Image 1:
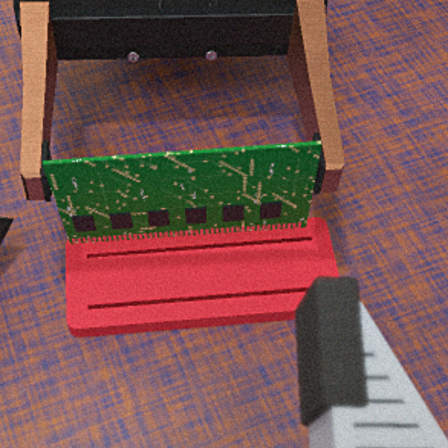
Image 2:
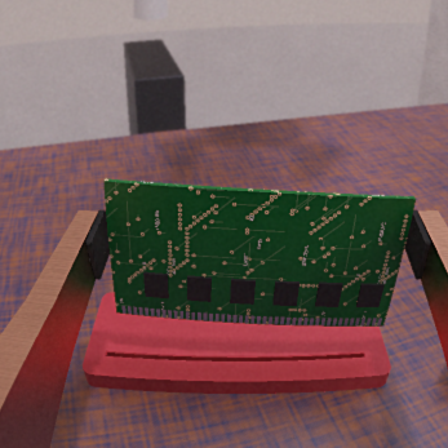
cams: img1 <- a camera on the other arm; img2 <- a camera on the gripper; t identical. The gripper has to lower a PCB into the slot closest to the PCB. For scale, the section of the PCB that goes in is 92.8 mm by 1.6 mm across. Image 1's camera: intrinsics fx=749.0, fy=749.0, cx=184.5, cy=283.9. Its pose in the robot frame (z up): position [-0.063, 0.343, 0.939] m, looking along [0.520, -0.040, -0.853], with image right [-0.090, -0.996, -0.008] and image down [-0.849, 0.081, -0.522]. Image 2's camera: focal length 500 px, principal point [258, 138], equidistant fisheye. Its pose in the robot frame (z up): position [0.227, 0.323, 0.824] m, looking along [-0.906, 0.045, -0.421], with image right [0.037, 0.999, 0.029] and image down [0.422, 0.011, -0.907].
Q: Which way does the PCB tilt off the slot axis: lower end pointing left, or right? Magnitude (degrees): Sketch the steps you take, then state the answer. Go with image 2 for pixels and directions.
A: Lower end at [251, 322]
50 mm back along its center line: [261, 194]
If it were straight, that would be at [254, 199]
The difference has a component of 6.7 px right
At about 3.49 px/mm, that's 6.7 / 3.49 = 1.9 mm
Its tail end leans asin(1.9 / 50) = 2° that way, so its lower end points left
Answer: 2° left
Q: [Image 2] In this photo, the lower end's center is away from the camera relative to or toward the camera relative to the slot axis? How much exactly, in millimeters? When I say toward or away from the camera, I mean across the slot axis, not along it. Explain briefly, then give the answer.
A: Image 2: lower end at [251, 322], slot at [235, 358]
Image 1: lower end at [187, 234], slot at [200, 246]
Let g be the gap along the axis, d the offset away from image 2's camera, and s the offset to the right in image 2
s ≈ 5.3 mm
In image 2 it looks 12.5 mm out along the axis: 0.64 g + 0.77 d - 0.02 s = 12.5
In image 1 it looks 4.9 mm out along the axis: 0.56 g - 0.82 d - 0.07 s = 4.9
Solving: g = 15.1 mm, d = 3.9 mm
Answer: 3.9 mm away
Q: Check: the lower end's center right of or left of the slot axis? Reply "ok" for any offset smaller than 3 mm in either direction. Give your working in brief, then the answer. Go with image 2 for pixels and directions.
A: Lower end at [251, 322], slot at [235, 358]
Gap along the axis ≈ 15.0 mm
Pushed straight in, it lands at [250, 350]
Its miss has a component of 14.9 px right
Scale that way ≈ 2.81 px/mm
Offset = 14.9 / 2.81 = 5.3 mm
Answer: right
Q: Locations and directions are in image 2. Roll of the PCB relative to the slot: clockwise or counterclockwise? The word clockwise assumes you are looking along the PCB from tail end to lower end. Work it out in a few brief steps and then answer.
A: Across its lower end, its midline runs from [123, 312] to [376, 325]
Matched to the slot, that would run from [122, 315] to [376, 322]
So it's rolled about 2° clockwise
Answer: clockwise
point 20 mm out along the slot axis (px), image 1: [200, 217]
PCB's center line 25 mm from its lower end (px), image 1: [185, 197]
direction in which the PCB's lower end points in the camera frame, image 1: [0.04, 0.47, 0.88]
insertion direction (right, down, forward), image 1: [0.01, 0.52, 0.85]
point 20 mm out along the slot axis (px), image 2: [235, 320]
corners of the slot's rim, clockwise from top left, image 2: [112, 351], [358, 352], [359, 356], [111, 355]
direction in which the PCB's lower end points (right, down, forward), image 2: [-0.07, 0.93, 0.37]
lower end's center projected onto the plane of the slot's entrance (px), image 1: [187, 255]
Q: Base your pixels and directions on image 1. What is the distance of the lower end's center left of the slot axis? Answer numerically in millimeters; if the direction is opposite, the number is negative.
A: +5.0
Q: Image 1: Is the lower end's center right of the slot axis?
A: no
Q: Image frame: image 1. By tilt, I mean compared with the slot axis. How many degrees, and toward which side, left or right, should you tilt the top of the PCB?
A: 2 degrees, right
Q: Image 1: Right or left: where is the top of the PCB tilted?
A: left
